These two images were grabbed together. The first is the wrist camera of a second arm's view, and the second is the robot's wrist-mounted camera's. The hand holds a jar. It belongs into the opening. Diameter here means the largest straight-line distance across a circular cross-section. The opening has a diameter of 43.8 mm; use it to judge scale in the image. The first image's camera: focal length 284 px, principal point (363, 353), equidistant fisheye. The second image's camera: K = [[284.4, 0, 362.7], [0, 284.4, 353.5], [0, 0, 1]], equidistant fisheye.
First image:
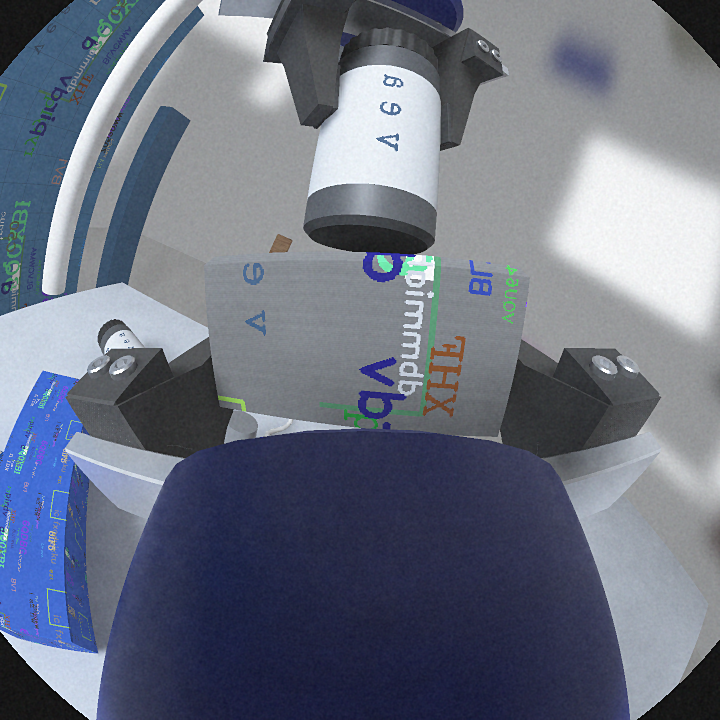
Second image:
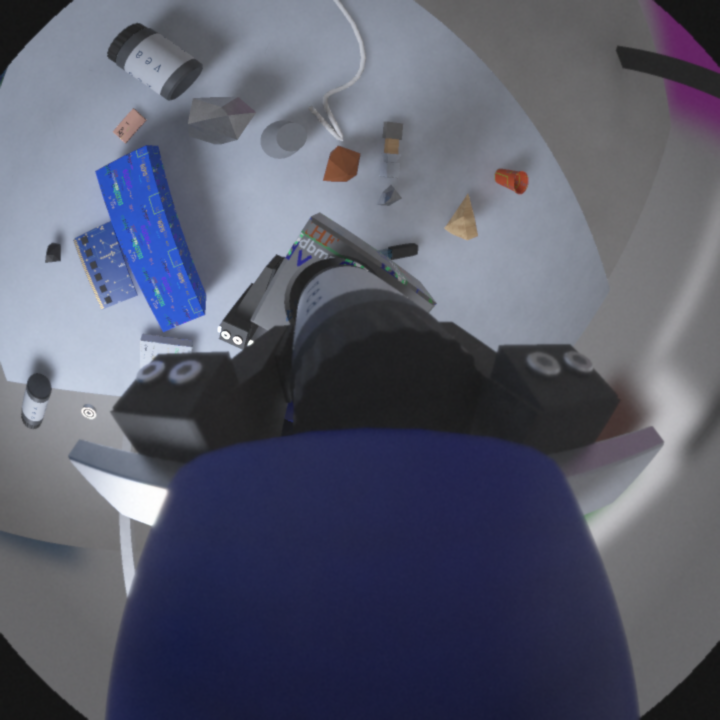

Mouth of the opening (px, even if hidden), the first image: (356, 254)
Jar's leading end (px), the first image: (368, 242)
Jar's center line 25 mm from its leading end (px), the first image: (376, 170)
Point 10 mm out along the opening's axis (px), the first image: (357, 222)
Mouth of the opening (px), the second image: (335, 305)
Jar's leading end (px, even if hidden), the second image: (343, 308)
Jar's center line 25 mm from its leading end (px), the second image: (351, 325)
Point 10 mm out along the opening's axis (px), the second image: (334, 313)
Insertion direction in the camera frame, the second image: [-0.04, -0.52, 0.85]
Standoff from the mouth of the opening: 4 mm
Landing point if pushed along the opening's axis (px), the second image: (343, 304)
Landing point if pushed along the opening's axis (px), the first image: (367, 255)
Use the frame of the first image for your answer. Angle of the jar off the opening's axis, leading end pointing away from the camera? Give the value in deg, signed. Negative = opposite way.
-9.7
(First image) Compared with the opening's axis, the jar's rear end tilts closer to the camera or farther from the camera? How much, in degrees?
9.7° farther
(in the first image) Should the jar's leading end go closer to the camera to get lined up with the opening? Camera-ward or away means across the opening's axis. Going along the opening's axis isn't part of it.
Yes
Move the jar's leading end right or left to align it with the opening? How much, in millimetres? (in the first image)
3 mm left
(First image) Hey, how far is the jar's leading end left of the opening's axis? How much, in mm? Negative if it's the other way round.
-3
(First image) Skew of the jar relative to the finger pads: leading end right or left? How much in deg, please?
10.1° left
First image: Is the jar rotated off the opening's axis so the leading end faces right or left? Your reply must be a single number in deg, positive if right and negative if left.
-4.1
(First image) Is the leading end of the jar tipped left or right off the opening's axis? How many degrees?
4.1° left
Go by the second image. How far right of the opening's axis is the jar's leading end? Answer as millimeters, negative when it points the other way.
4
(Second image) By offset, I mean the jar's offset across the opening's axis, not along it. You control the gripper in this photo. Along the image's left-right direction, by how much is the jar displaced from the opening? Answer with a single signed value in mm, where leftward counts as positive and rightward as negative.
-4 mm
